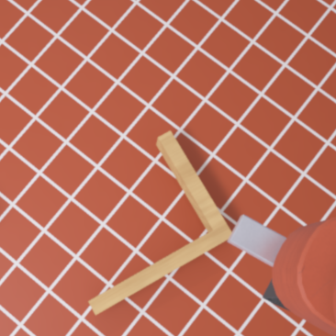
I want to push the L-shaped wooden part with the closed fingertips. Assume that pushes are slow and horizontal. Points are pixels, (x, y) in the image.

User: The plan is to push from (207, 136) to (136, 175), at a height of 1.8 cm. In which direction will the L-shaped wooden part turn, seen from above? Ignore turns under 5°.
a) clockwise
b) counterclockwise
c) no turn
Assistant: b
